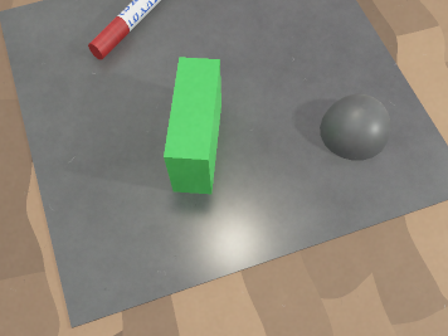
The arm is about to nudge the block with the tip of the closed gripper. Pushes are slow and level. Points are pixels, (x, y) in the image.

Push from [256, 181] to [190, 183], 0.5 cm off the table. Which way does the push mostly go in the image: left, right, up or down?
left

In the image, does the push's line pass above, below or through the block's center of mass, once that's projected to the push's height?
Below it

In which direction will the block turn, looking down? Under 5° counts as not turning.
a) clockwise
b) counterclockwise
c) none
a
